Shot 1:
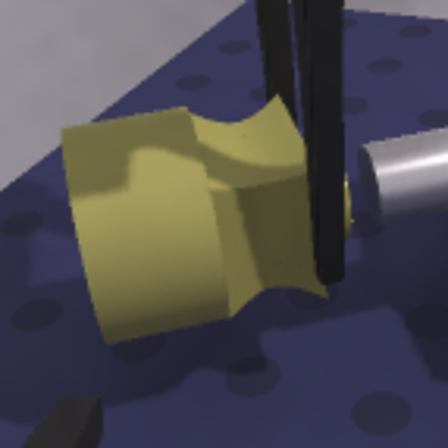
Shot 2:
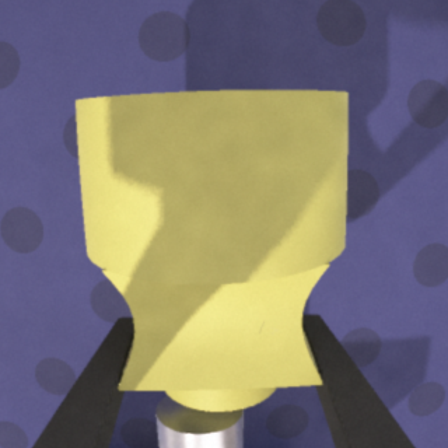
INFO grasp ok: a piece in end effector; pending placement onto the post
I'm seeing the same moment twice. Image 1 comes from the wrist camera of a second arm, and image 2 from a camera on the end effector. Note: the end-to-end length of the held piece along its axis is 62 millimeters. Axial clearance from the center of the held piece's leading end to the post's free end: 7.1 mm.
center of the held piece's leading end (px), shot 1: (336, 187)
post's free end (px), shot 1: (369, 185)
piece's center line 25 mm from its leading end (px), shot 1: (239, 206)
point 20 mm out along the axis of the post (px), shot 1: (290, 201)
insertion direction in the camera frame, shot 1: [0.97, -0.21, 0.15]
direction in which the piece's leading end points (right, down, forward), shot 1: [0.96, -0.20, 0.18]
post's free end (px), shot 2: (199, 409)
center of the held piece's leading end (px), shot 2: (220, 378)
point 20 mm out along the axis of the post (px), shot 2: (196, 331)
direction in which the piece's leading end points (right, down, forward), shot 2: [0.02, 0.97, 0.26]
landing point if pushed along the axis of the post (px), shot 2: (221, 404)
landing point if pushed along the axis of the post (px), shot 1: (363, 181)
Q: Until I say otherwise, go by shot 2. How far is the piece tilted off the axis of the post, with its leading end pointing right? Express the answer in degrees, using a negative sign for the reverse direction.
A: 1
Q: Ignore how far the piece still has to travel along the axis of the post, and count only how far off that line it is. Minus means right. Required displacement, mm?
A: 5 mm
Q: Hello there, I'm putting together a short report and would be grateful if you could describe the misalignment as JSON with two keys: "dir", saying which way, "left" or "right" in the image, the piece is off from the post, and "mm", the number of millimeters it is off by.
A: {"dir": "right", "mm": 5}
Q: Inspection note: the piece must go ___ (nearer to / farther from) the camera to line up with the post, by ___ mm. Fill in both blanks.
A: Nearer to, 2 mm
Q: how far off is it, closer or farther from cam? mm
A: farther, 2 mm
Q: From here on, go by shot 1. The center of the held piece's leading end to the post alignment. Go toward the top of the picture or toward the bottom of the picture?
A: down
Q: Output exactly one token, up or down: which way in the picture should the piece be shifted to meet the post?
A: down
